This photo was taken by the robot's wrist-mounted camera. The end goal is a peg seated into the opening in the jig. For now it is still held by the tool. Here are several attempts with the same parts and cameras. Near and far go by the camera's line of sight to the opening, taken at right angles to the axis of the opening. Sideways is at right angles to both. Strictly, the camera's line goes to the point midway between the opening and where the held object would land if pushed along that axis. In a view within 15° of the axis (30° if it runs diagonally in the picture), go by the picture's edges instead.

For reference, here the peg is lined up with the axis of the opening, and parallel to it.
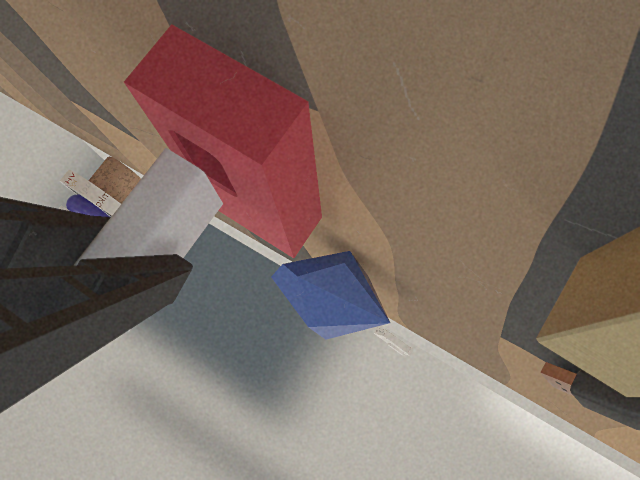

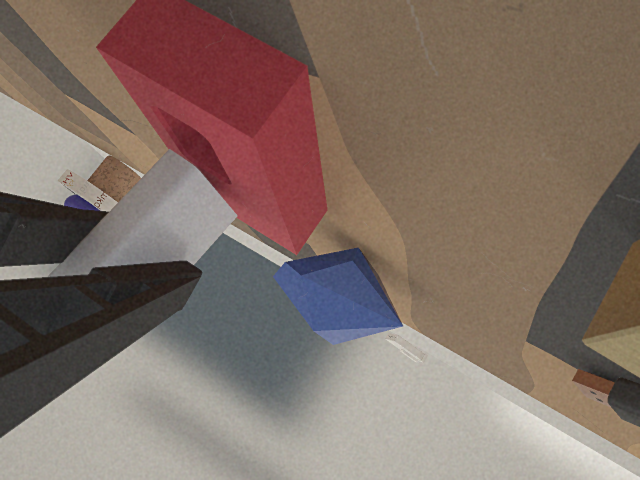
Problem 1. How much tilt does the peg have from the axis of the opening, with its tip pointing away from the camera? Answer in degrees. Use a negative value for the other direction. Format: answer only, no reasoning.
-3
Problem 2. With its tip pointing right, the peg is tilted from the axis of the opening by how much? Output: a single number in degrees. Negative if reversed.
6
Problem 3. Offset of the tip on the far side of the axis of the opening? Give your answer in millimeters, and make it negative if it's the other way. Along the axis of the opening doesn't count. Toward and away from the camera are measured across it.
15.3
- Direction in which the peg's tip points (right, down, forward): [0.64, -0.75, 0.19]

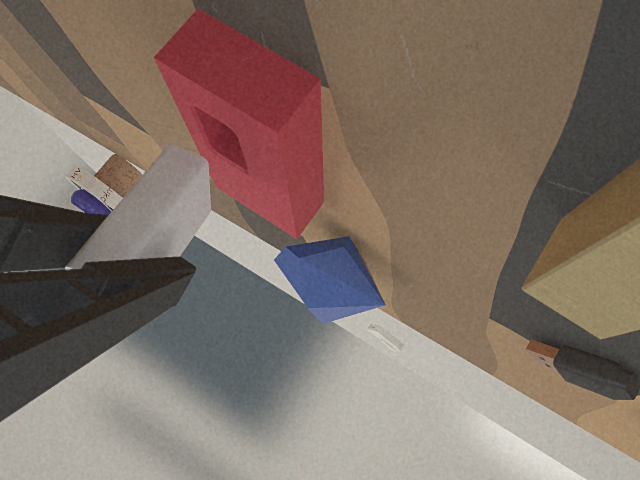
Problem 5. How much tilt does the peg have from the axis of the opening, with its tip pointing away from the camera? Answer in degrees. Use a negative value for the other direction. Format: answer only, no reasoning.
20
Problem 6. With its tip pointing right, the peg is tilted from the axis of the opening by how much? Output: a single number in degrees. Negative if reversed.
-2
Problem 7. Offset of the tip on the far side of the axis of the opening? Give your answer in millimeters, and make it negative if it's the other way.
-0.8
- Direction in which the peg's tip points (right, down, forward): [0.39, -0.74, 0.55]

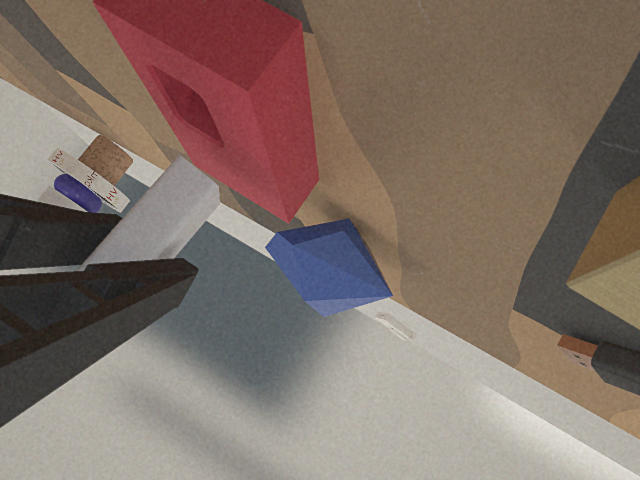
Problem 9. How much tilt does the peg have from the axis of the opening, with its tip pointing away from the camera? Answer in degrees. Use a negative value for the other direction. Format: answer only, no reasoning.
-2
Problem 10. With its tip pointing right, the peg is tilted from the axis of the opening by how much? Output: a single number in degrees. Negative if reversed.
4
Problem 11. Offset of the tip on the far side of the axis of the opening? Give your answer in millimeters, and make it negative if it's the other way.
14.1
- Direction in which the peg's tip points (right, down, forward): [0.60, -0.77, 0.20]

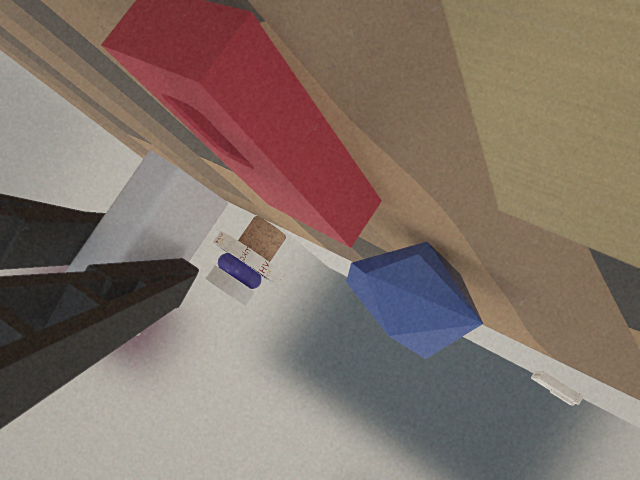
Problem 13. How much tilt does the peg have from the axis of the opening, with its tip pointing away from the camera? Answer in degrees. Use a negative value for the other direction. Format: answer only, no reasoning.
-5
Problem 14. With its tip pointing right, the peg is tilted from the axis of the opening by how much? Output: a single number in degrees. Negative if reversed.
-2
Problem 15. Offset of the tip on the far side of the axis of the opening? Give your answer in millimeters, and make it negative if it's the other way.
1.8
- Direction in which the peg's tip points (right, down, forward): [0.55, -0.83, 0.05]

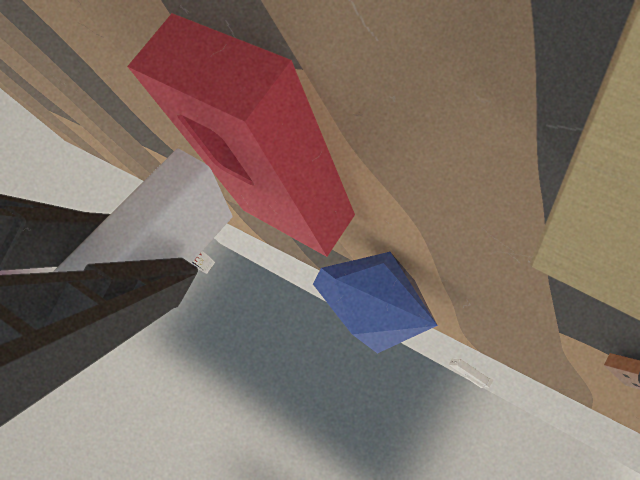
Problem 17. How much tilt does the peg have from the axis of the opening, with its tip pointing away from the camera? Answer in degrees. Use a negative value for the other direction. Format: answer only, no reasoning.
7
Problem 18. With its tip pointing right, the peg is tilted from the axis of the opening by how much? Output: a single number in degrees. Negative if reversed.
6
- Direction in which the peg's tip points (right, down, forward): [0.59, -0.73, 0.35]

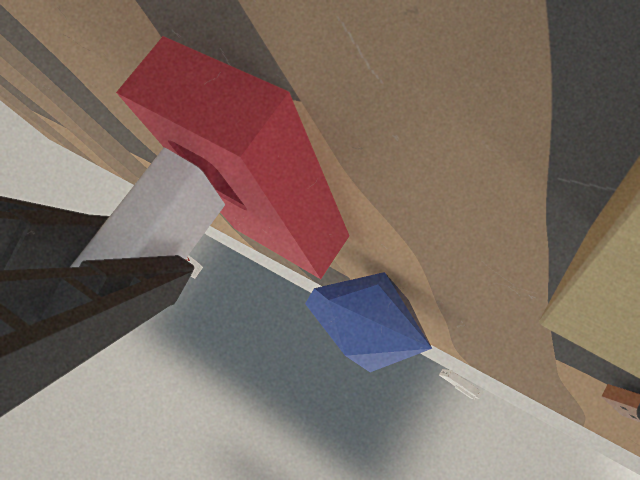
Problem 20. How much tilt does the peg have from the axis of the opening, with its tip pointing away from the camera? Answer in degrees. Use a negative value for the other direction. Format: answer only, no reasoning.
0
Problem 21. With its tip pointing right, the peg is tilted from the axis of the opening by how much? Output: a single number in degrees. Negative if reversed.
0
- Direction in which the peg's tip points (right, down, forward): [0.55, -0.81, 0.21]
